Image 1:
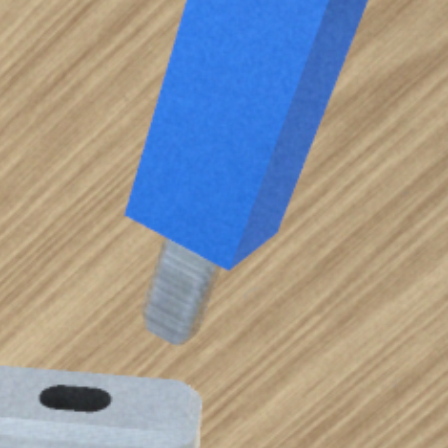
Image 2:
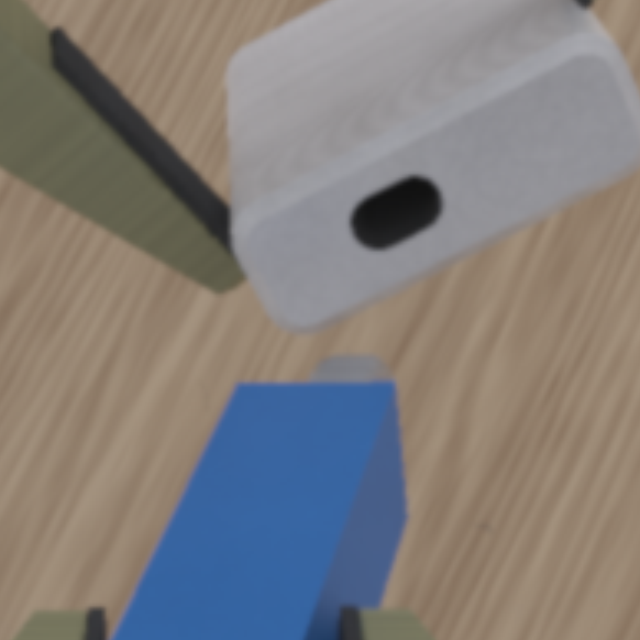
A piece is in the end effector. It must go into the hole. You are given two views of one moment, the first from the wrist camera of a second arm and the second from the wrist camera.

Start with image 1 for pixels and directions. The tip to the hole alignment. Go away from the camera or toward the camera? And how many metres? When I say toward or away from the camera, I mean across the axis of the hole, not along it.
0.0087 m toward
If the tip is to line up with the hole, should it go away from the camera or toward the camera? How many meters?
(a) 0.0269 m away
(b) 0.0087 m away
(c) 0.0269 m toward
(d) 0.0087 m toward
d
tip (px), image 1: (165, 332)
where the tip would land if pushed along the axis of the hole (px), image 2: (353, 354)
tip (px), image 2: (355, 370)
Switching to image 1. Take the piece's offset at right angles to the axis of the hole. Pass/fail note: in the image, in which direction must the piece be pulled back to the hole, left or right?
Left
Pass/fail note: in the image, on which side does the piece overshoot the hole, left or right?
Right
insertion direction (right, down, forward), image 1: [0.02, 0.78, 0.62]
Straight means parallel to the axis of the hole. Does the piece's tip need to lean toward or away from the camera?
It needs to lean toward the camera.
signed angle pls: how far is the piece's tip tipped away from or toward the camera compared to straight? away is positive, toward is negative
+4°
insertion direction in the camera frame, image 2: [-0.03, -0.51, 0.86]
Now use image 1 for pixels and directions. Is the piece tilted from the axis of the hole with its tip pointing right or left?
left
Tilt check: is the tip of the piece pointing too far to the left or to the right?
left
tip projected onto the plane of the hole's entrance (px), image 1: (164, 360)
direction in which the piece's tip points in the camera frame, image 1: [-0.24, 0.71, 0.66]
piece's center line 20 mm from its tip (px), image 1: (214, 188)
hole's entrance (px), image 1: (75, 398)
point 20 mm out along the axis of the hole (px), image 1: (70, 245)
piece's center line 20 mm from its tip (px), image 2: (313, 477)
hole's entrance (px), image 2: (396, 213)
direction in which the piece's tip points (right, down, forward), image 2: [0.21, -0.58, 0.79]
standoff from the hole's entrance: 0.0041 m
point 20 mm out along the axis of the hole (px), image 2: (416, 287)
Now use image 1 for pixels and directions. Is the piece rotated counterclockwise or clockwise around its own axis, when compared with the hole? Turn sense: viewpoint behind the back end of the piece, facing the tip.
clockwise
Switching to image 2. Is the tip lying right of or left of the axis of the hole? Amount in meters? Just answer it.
0.0066 m left
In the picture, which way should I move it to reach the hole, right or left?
right
